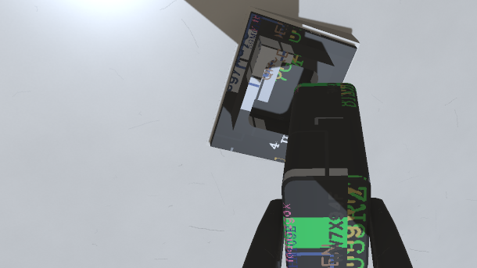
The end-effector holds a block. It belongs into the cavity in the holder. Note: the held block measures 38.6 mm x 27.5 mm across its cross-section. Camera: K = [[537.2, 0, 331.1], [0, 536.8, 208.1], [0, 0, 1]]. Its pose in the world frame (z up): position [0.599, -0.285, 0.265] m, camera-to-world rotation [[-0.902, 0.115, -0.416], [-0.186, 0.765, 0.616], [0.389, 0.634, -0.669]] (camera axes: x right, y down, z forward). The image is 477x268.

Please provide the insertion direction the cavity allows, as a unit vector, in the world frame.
[-0.20, 0.04, -0.98]
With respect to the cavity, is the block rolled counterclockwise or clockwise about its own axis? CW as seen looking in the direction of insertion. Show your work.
Across its tip, its midline runs from (297, 123) to (353, 123)
Matched to the cavity, that would run from (299, 113) to (351, 132)
So it's rolled about 22° counterclockwise
So: Counterclockwise
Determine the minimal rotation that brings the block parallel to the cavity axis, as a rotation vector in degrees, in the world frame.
[-4, -12, 0]
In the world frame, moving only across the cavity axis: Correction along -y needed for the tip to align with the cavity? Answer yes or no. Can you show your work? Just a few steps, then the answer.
Move right ≈ -15.7 mm, along [-0.88, -0.44, 0.16]
Move farther from the camera ≈ 5.0 mm, along [-0.42, 0.90, 0.13]
y: -15.7 × -0.44 + 5.0 × 0.9 = 11.4 mm
So: No
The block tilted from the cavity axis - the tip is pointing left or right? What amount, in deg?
9° right
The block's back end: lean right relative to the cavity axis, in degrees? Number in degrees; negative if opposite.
-9
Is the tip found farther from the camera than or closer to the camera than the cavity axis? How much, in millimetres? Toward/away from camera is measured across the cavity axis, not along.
5.0 mm closer
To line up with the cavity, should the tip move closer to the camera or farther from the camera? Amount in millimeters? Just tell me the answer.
5.0 mm farther
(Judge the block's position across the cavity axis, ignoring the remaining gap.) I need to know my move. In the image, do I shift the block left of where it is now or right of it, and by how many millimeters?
Left of it, 15.7 mm
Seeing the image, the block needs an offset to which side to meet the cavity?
The left
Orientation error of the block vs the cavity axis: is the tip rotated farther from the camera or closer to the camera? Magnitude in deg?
9° farther
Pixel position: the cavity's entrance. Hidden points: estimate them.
(282, 99)
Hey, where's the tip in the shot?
(325, 123)
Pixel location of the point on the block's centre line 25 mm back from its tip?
(325, 147)
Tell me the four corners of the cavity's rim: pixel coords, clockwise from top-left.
(269, 57), (321, 73), (295, 137), (245, 125)
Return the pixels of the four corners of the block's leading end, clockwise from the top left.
(295, 84), (354, 84), (352, 159), (298, 159)
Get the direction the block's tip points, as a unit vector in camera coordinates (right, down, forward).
[-0.01, -0.53, 0.85]
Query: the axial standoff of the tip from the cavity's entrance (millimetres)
44.9
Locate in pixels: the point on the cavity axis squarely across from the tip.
(296, 143)
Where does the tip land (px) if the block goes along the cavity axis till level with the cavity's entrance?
(308, 81)
